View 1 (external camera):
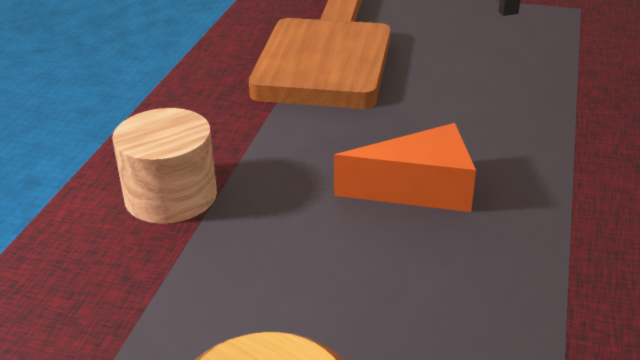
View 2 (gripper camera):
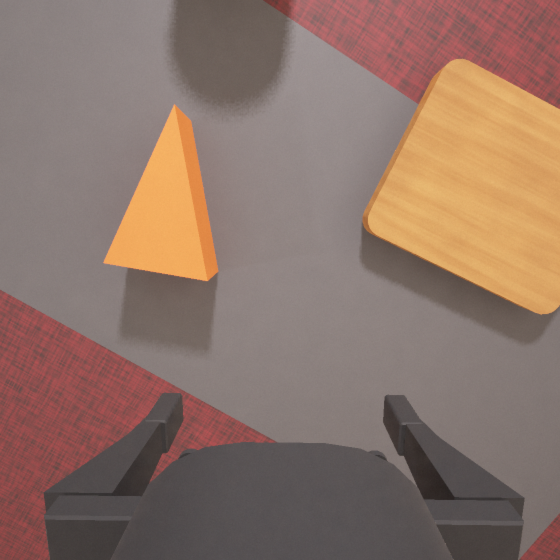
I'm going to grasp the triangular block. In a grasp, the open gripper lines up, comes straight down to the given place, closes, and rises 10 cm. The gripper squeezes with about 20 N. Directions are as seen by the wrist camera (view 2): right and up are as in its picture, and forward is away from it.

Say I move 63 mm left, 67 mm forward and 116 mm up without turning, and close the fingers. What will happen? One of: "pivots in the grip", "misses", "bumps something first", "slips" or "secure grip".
secure grip

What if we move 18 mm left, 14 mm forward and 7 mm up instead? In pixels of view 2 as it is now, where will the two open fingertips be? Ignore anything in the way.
(143, 375) and (323, 377)

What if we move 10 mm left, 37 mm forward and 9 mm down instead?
(182, 397) and (336, 399)

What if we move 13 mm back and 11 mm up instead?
(171, 385) and (396, 387)

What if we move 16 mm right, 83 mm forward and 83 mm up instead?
(249, 207) and (369, 208)
